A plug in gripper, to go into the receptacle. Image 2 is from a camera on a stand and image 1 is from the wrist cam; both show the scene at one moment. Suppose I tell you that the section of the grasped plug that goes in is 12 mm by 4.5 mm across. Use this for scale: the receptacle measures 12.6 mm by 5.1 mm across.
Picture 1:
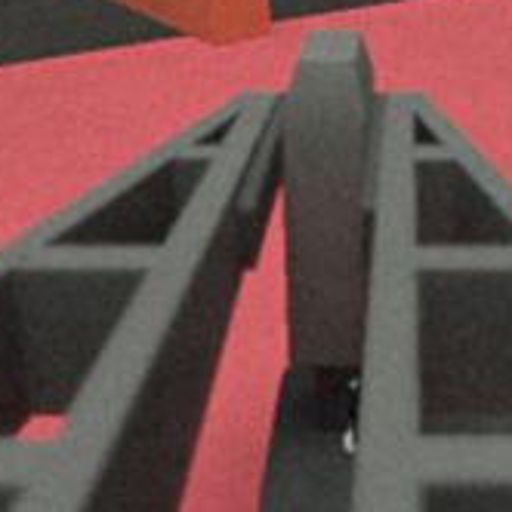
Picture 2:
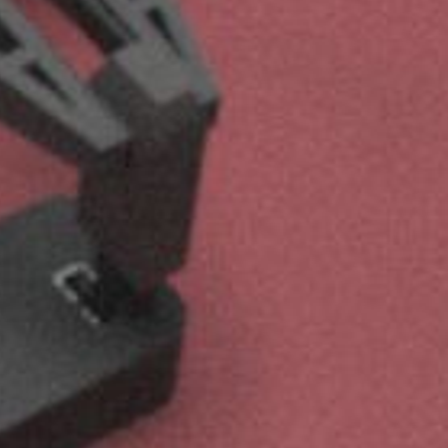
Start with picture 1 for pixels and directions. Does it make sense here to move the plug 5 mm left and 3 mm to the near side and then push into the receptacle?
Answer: No. That move goes the wrong way. Shift the plug 5 mm right and 3 mm to the near side. Then push it straight in.
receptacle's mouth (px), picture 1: [371, 414]
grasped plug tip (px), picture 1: [335, 400]
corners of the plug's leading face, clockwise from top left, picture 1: [322, 371], [355, 371], [349, 432], [314, 433]
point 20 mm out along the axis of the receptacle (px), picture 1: [371, 279]
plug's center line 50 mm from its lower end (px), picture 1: [329, 44]
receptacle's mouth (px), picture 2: [91, 296]
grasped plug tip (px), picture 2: [123, 293]
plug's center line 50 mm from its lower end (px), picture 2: [153, 71]
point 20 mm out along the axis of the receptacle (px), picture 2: [100, 212]
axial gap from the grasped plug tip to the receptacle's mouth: 0 mm
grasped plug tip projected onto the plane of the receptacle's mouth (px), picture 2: [123, 294]
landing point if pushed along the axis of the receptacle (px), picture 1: [335, 401]
